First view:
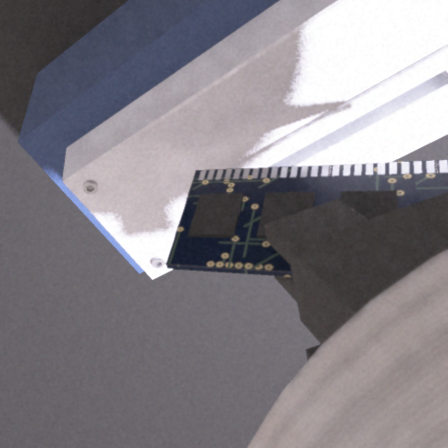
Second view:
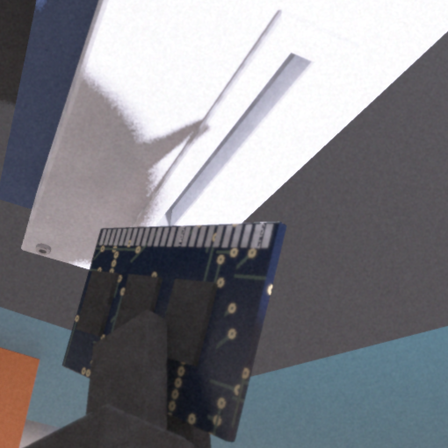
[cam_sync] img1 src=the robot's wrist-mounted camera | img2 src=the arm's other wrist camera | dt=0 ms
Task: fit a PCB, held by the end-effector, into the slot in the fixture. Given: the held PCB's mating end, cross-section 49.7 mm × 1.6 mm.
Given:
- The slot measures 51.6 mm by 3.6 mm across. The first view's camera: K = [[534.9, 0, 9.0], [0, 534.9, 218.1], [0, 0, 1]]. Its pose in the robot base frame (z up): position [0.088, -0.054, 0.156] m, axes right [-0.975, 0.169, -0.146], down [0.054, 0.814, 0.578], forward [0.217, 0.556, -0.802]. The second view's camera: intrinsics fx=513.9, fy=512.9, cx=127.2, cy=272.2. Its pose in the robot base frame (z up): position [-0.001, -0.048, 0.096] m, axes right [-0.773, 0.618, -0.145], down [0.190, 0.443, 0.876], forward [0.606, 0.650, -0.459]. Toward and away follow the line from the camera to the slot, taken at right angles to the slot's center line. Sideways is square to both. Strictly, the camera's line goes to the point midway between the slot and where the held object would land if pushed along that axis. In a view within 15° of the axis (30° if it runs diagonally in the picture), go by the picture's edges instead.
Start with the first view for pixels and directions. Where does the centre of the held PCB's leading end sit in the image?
[309, 167]
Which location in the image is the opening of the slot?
[327, 141]
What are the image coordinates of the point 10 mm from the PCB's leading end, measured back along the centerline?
[305, 198]
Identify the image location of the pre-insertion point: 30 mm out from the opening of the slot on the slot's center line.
[379, 213]
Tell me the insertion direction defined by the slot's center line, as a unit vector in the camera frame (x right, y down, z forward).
[0.15, -0.58, 0.80]
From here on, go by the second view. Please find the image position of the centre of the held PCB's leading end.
[173, 226]
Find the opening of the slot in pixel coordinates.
[215, 163]
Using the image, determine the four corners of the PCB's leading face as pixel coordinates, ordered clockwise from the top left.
[102, 227], [277, 221], [284, 224], [108, 230]
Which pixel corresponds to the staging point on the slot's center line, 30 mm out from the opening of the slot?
[203, 310]
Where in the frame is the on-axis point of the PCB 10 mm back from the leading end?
[159, 279]
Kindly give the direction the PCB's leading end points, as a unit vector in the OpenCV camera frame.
[0.26, -0.96, 0.11]
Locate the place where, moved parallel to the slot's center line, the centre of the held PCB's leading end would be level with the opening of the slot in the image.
[180, 174]
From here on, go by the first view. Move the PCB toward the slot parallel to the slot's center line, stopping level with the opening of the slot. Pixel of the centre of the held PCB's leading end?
[294, 142]
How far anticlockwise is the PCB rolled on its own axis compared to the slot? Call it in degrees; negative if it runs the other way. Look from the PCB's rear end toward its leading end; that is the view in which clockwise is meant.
-20
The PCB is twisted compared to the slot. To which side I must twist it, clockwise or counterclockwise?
Counterclockwise
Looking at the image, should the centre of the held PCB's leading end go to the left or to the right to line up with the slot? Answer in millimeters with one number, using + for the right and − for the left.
6.0
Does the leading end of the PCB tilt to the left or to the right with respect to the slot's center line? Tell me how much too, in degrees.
22 degrees right
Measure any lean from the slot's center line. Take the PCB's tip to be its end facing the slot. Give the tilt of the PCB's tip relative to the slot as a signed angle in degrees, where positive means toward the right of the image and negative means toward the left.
+22°
